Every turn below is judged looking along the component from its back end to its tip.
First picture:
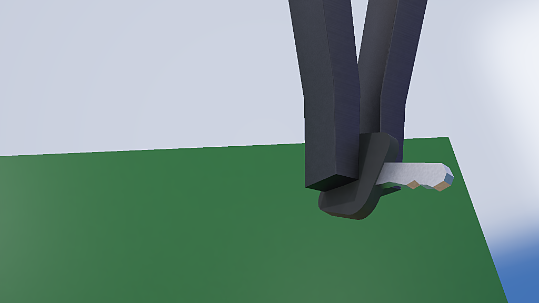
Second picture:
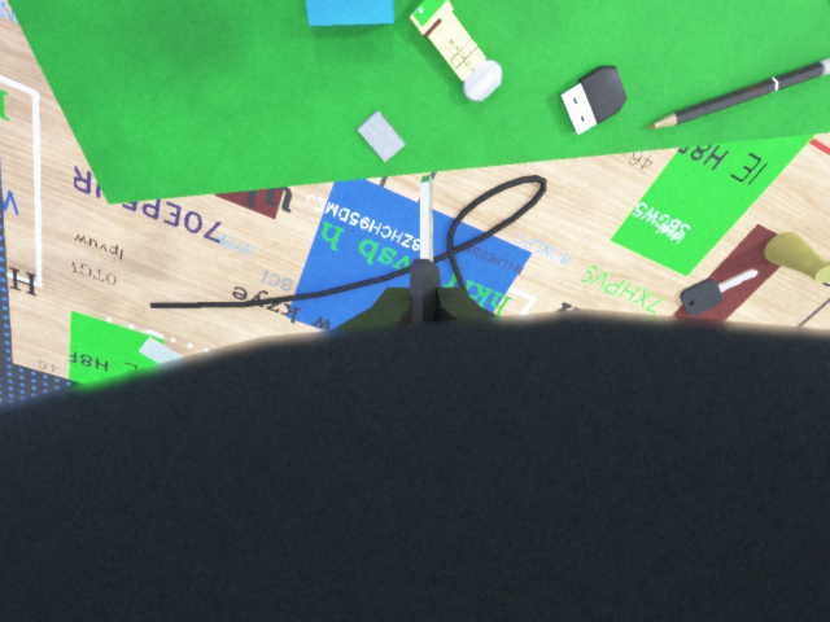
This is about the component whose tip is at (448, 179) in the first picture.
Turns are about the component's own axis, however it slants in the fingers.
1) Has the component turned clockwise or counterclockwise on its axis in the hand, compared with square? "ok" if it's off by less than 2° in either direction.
Counterclockwise
